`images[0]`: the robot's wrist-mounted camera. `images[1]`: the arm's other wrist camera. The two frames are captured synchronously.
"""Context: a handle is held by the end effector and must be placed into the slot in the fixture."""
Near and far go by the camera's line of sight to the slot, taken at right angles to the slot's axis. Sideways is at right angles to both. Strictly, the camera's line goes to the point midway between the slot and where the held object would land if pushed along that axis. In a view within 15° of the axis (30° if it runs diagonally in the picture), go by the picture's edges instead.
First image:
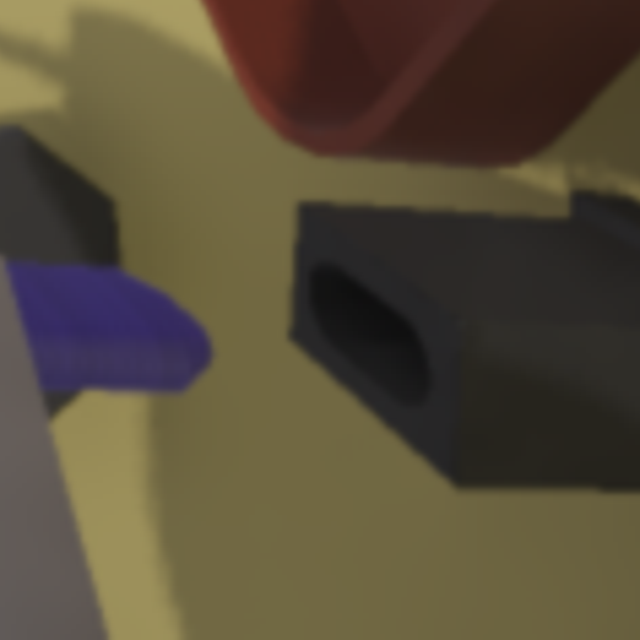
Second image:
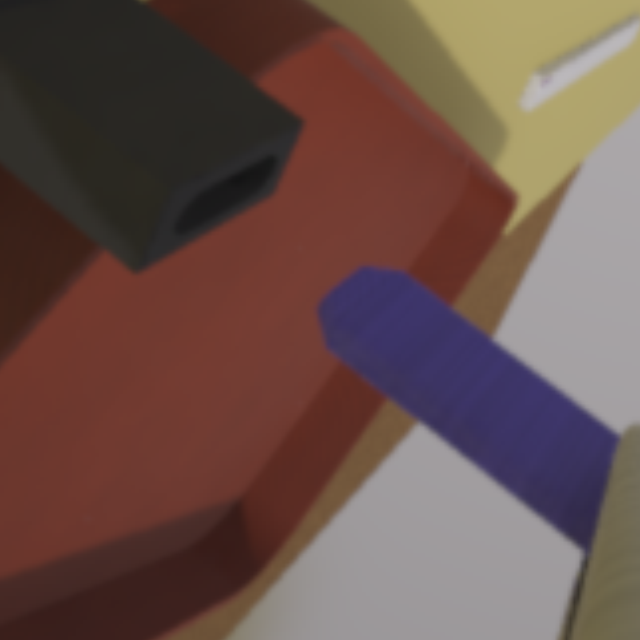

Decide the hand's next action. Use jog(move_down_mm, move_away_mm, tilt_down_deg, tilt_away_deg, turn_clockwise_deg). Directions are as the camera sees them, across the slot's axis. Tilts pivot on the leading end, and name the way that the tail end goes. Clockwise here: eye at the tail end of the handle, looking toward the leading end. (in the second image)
jog(-0.5, 0.7, 0, 0, 0)
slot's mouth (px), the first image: (365, 330)
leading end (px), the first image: (186, 330)
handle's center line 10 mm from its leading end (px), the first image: (82, 325)
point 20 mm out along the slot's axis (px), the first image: (172, 322)
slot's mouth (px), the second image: (228, 193)
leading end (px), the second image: (340, 288)
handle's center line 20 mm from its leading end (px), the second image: (473, 390)
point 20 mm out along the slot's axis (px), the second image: (350, 289)
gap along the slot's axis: 19.2 mm
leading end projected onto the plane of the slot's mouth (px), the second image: (223, 196)
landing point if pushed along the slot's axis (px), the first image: (372, 337)
